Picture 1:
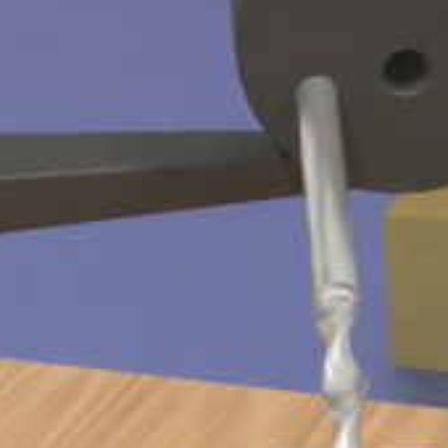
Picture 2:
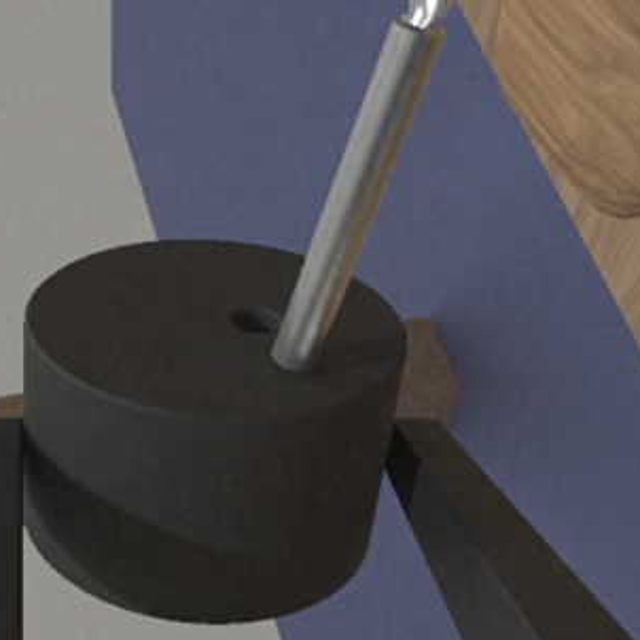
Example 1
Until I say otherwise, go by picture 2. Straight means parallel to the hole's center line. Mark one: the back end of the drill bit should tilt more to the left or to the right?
left
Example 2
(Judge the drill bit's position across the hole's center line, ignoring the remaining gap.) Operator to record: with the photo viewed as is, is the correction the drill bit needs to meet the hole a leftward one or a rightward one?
Leftward
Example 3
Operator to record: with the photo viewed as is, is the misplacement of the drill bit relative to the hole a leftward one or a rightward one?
Rightward
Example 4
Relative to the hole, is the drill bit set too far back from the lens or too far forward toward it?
Too far forward toward the lens, 6 mm.
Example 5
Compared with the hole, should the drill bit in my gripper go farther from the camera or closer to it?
It should go farther from the camera.
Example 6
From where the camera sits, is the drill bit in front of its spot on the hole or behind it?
in front
